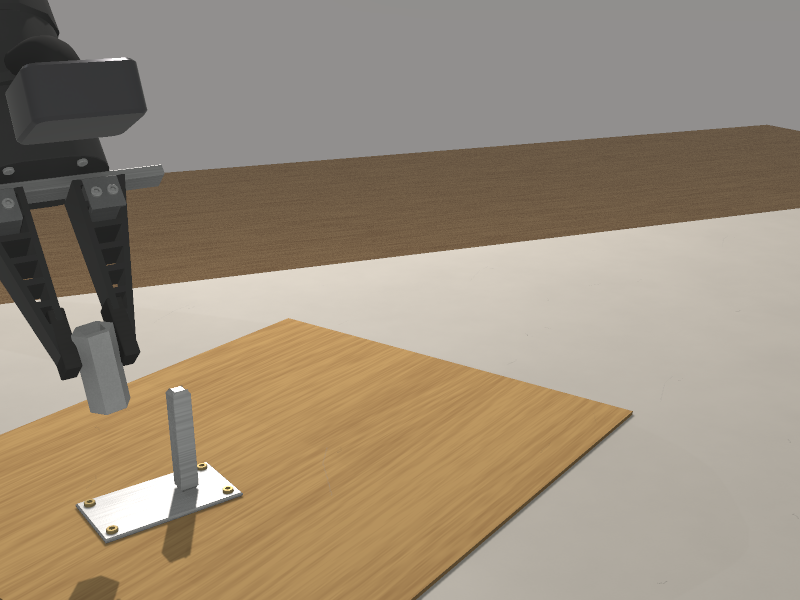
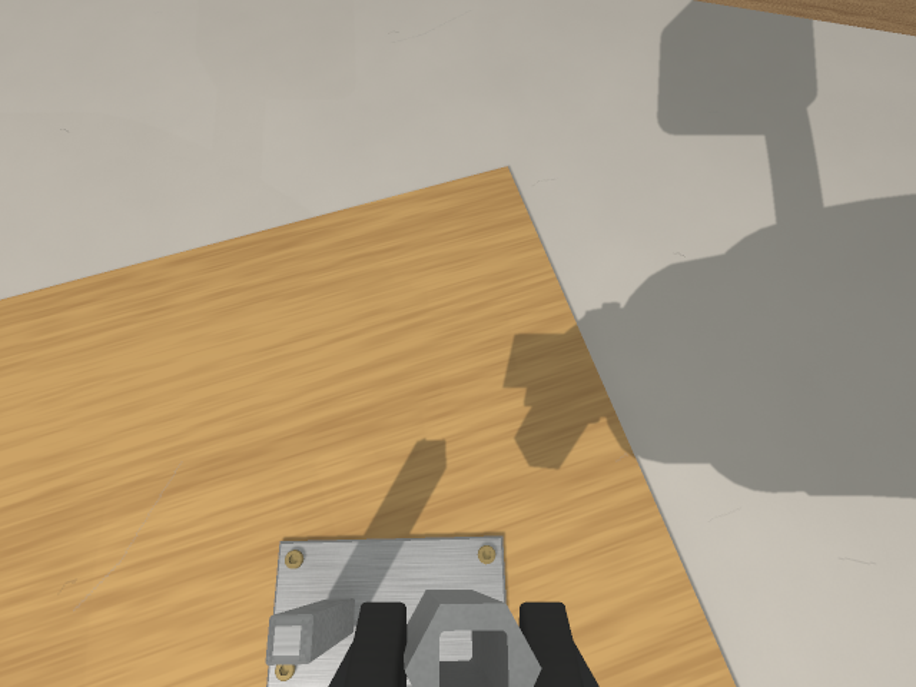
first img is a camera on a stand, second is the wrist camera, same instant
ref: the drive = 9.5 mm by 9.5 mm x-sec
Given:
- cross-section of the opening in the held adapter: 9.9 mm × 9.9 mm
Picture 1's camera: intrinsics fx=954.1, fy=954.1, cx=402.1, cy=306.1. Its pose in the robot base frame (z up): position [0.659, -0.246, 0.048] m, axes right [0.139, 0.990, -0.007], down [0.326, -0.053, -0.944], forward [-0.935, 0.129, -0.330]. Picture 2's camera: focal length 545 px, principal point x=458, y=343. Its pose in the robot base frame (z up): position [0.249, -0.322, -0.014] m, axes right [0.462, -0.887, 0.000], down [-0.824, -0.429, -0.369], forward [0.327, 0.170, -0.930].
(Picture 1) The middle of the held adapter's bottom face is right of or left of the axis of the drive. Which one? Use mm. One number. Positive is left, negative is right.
31.6
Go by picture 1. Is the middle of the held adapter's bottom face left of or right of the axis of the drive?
left
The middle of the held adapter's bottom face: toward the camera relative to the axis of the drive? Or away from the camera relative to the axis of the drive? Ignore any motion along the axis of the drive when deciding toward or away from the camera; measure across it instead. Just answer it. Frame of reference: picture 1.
toward
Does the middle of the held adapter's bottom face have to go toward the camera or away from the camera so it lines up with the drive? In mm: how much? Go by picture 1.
away, 12.2 mm
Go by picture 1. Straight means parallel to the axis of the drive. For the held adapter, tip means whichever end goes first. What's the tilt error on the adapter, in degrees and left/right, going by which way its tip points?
5.9° right
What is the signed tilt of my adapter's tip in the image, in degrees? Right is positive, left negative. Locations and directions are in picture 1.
5.9°
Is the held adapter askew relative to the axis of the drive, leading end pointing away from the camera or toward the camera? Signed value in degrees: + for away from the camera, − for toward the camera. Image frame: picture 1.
1.9
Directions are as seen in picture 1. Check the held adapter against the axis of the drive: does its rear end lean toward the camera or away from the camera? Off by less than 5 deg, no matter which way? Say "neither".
neither
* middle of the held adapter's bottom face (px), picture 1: x=110, y=405
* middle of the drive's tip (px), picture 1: x=177, y=389
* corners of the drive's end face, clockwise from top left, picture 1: x=167, y=388, x=181, y=384, x=188, y=389, x=173, y=393
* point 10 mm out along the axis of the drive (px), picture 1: x=176, y=370
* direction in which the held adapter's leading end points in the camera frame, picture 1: [0.10, 0.92, 0.39]
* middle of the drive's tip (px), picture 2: x=287, y=640
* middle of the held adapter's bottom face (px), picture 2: x=448, y=633
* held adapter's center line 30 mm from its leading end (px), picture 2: x=465, y=658
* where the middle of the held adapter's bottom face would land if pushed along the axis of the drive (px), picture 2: x=448, y=633
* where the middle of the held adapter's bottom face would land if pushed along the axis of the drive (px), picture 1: x=111, y=407
